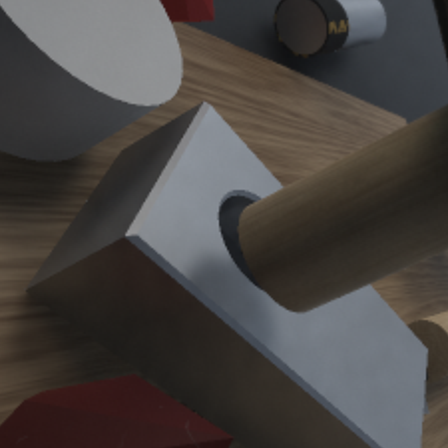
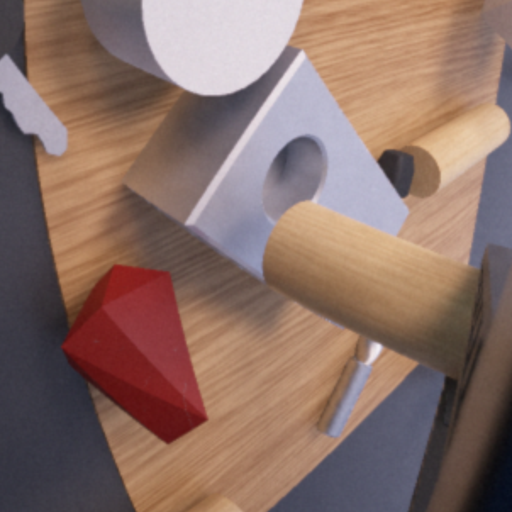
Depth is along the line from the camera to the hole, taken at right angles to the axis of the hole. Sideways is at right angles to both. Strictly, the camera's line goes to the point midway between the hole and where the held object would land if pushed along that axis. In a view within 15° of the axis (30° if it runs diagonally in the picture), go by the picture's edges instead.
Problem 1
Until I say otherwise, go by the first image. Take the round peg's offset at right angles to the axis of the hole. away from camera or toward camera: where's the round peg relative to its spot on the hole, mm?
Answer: toward camera, 15.1 mm
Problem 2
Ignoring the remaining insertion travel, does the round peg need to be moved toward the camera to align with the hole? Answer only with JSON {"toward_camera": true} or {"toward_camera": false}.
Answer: {"toward_camera": false}
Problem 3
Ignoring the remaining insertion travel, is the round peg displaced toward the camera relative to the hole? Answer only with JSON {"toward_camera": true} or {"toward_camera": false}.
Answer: {"toward_camera": true}
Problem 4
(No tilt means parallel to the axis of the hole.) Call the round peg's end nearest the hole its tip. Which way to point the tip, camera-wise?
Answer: Away from the camera.
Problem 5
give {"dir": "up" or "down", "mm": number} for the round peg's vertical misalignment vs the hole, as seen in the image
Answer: {"dir": "down", "mm": 4.4}
